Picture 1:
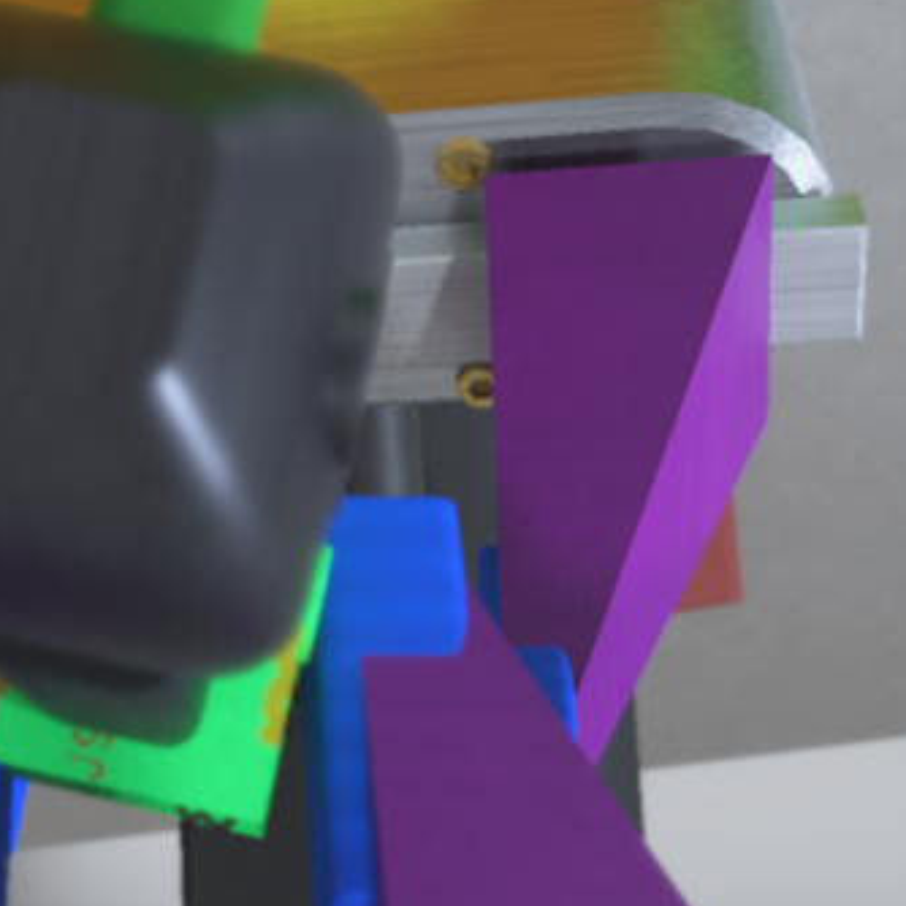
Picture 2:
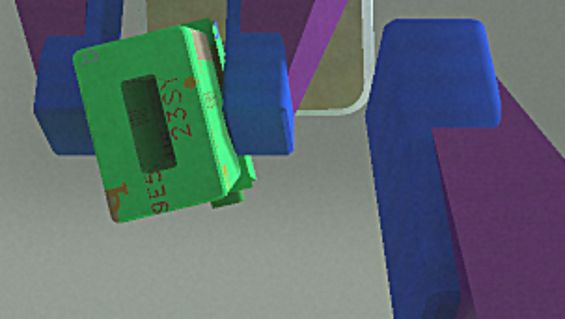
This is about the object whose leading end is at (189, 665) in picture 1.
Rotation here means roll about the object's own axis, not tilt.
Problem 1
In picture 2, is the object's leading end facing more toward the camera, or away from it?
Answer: toward

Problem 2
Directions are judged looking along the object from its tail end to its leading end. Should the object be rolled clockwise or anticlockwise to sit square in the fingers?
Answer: anticlockwise
